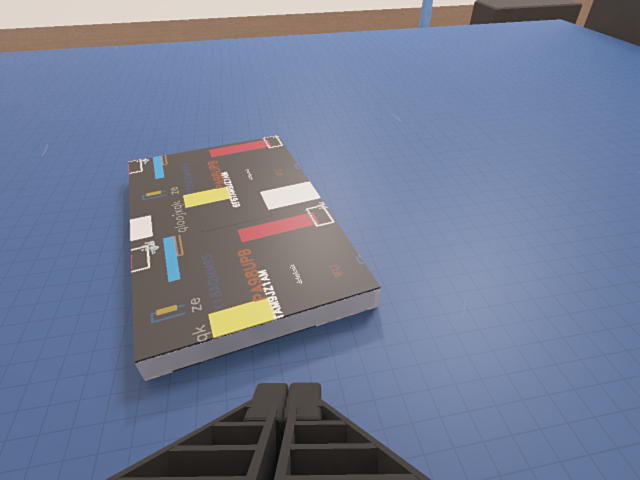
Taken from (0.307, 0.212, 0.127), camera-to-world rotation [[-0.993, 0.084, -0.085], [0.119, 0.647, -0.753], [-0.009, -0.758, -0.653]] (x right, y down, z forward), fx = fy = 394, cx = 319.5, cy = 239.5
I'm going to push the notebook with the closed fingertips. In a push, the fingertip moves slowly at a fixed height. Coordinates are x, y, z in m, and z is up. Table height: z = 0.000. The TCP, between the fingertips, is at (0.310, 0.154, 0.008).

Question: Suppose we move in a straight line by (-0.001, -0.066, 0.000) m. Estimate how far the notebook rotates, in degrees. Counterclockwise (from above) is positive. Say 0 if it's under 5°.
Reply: 6
